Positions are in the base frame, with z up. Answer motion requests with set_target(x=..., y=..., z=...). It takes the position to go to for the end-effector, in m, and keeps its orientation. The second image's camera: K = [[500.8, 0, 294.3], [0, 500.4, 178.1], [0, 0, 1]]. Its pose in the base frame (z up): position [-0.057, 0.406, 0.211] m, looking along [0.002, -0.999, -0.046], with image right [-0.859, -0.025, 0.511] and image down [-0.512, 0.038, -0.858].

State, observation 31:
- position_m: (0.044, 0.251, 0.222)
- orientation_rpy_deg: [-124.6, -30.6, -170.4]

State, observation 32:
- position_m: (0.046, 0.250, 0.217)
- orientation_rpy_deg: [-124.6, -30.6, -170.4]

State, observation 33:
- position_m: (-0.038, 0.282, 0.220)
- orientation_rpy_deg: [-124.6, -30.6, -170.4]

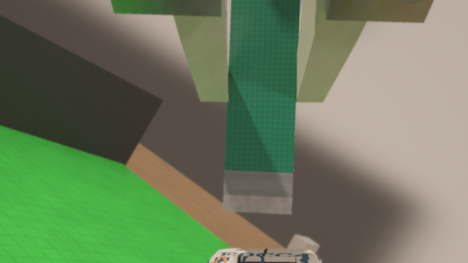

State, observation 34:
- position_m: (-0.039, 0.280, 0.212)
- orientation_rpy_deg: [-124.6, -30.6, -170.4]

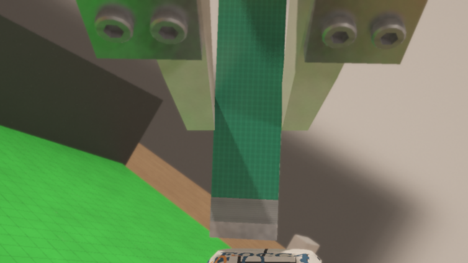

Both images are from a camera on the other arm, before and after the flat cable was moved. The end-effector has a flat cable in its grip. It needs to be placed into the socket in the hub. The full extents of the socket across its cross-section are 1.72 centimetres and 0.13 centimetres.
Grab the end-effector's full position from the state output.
(-0.039, 0.280, 0.212)

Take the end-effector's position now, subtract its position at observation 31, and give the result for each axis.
(-0.083, 0.029, -0.010)

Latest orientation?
[-124.6, -30.6, -170.4]
